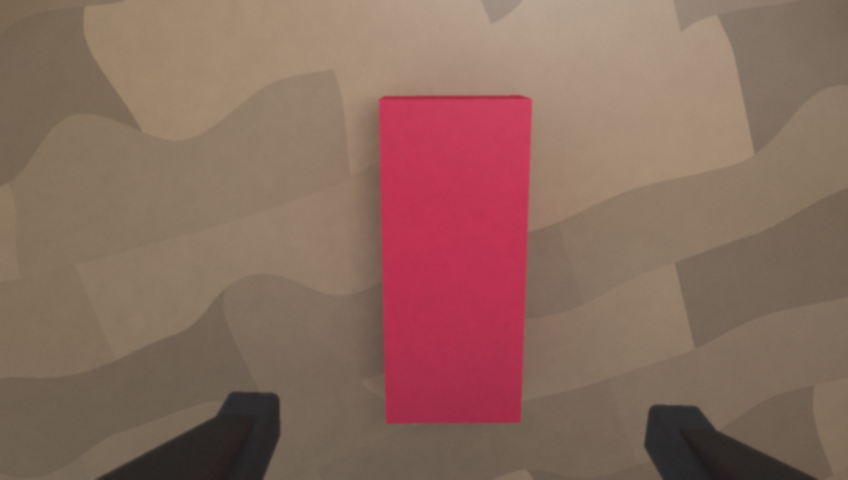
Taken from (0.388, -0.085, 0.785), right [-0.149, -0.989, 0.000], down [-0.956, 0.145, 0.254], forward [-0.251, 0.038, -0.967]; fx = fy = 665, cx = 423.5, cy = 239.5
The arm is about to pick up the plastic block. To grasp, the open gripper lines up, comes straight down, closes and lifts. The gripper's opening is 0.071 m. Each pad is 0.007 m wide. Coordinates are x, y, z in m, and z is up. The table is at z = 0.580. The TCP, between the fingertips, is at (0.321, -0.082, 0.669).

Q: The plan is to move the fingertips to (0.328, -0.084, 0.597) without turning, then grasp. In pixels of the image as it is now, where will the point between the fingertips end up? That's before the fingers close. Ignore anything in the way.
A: (451, 271)

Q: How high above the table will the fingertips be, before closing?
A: 0.017 m

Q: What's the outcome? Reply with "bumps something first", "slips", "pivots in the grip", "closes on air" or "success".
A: success

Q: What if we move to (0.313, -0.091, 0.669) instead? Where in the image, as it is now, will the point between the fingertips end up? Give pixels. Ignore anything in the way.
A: (510, 448)

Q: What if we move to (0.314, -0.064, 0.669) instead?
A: (377, 463)

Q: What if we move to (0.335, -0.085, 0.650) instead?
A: (462, 314)
